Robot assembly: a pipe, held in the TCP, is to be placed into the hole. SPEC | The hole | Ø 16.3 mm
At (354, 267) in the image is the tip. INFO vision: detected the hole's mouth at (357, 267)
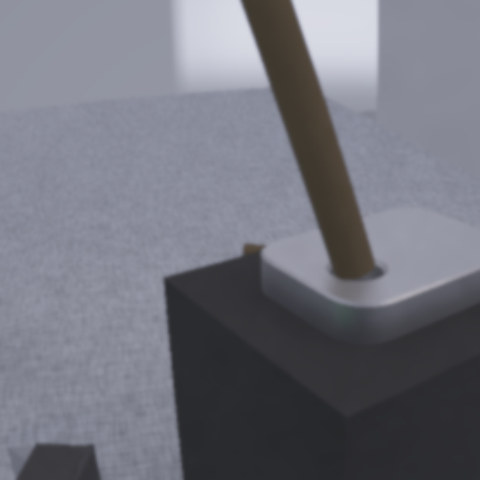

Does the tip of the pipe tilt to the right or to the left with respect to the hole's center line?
right
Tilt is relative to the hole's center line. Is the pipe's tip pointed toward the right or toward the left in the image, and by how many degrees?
Toward the right, 16°
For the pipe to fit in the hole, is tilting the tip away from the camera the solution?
No
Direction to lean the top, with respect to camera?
Away from the camera.
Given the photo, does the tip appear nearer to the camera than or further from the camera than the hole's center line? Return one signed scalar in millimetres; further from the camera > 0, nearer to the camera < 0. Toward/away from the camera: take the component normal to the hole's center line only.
-5
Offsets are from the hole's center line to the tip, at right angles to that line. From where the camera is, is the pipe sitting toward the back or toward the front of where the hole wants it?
front
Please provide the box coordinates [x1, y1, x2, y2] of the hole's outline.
[330, 257, 384, 279]
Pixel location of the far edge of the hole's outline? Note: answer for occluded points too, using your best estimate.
(357, 257)
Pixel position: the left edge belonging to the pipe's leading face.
(333, 272)
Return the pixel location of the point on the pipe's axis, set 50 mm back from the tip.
(303, 110)
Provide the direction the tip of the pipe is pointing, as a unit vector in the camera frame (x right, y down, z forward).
[0.33, 0.84, 0.43]
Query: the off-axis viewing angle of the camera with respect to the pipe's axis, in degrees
60°
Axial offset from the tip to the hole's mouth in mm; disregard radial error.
2 mm
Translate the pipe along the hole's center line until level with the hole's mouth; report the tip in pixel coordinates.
(354, 274)
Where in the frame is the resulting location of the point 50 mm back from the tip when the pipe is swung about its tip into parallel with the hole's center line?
(358, 97)
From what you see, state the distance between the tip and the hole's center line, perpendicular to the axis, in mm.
5 mm
